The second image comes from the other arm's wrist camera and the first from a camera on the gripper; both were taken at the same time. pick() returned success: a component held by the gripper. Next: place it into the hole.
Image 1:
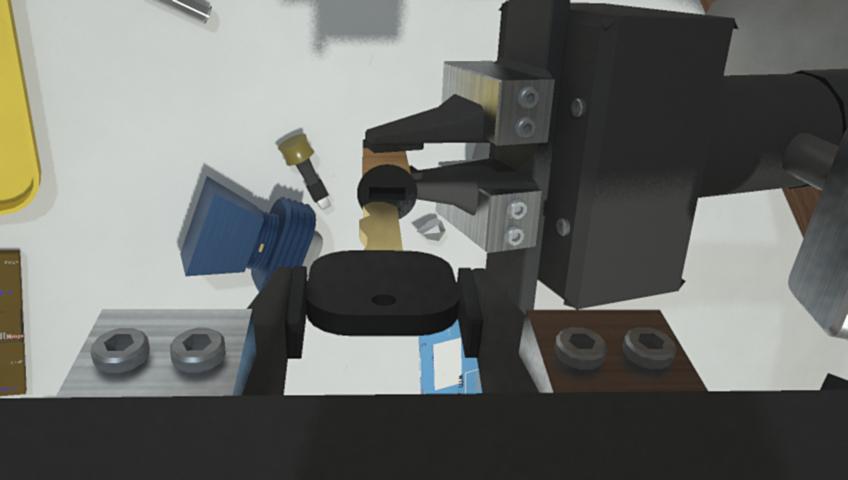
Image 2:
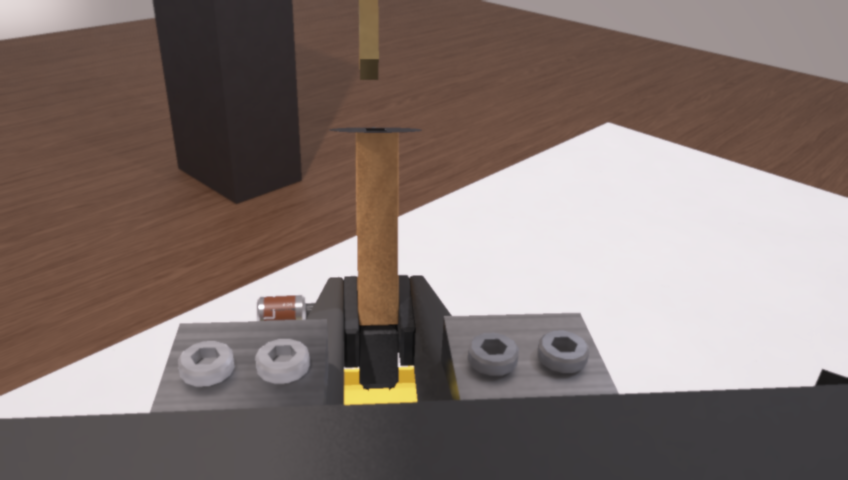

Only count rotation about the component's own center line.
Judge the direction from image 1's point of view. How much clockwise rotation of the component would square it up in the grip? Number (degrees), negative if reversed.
0
